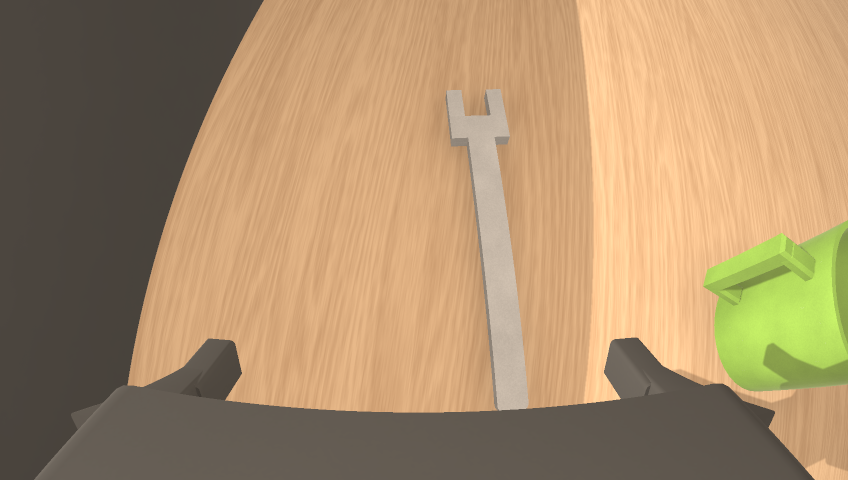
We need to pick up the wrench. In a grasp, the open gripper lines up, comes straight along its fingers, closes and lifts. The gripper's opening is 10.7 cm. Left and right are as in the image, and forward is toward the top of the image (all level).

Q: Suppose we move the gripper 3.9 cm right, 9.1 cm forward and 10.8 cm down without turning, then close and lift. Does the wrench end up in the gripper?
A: Yes

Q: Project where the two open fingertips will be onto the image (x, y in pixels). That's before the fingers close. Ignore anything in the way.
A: (398, 209) and (575, 210)

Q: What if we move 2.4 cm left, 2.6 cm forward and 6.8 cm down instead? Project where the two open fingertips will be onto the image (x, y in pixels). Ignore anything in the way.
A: (257, 307) and (488, 309)

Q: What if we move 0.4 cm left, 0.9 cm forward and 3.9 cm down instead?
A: (273, 340) and (553, 340)
